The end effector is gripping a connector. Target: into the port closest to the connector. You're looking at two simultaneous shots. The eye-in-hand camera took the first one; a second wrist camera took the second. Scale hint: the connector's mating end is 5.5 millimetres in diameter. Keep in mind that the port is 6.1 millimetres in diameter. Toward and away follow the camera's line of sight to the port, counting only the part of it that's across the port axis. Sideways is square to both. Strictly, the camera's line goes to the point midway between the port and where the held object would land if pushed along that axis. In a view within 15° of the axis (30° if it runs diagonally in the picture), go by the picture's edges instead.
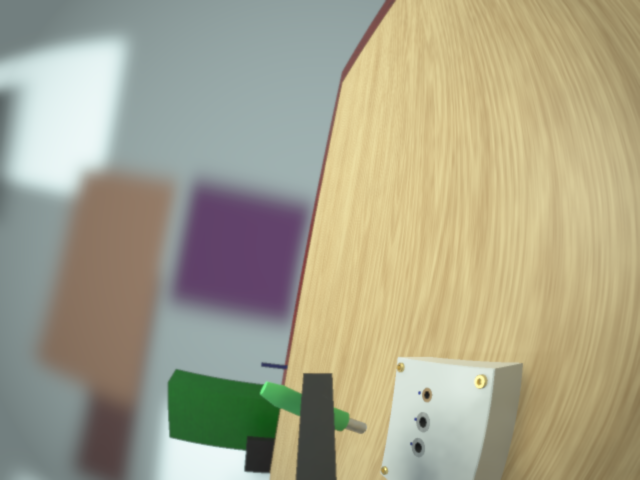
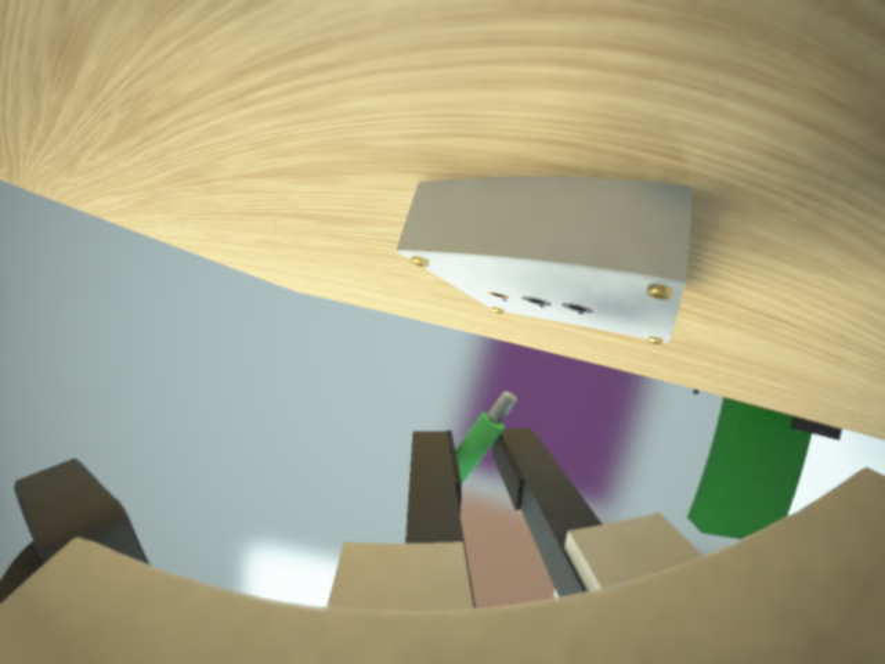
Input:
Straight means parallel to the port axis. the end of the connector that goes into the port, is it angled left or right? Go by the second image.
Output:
right
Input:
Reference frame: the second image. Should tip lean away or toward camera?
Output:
away
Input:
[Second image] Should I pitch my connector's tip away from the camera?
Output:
Yes.
